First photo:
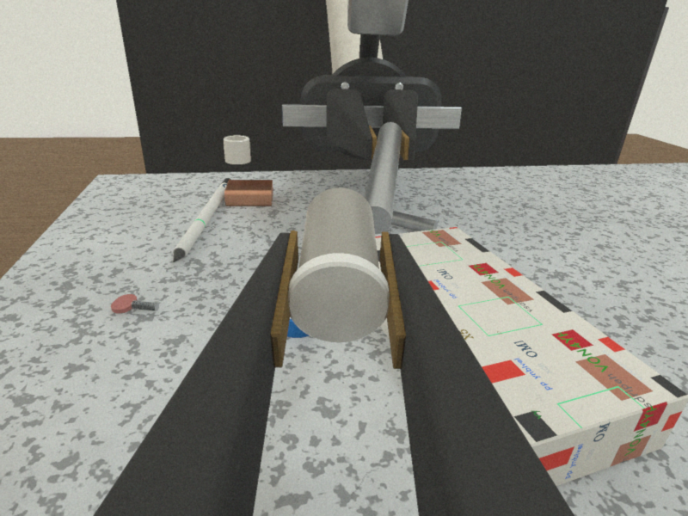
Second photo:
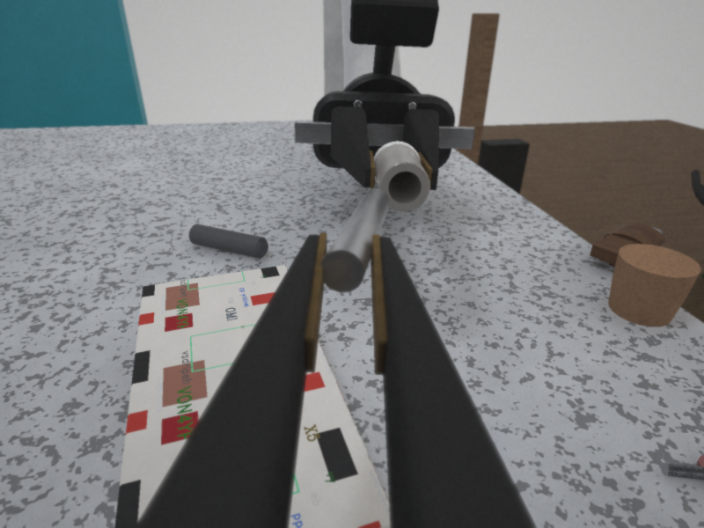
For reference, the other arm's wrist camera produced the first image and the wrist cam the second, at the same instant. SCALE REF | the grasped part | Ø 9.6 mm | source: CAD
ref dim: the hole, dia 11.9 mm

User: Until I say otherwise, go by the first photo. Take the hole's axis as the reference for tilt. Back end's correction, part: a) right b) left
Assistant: b
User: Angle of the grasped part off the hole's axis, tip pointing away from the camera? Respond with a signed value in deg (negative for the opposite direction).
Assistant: 3
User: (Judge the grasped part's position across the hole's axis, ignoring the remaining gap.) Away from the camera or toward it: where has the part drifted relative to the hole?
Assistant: Away from it
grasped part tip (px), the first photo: [375, 220]
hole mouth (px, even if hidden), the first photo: [339, 217]
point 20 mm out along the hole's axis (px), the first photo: [340, 187]
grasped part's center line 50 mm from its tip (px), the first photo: [387, 152]
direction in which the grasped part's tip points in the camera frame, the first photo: [-0.15, 0.59, -0.79]
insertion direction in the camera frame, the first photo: [0.00, 0.55, -0.84]
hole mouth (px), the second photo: [404, 187]
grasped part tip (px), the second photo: [376, 202]
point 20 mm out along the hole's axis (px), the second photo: [411, 203]
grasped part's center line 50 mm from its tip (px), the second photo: [355, 244]
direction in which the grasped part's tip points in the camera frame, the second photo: [0.16, -0.34, 0.93]
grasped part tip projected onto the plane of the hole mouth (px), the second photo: [375, 197]
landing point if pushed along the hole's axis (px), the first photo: [376, 230]
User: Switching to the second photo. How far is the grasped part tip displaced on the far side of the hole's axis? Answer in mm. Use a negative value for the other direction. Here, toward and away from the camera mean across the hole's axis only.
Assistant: 0.6
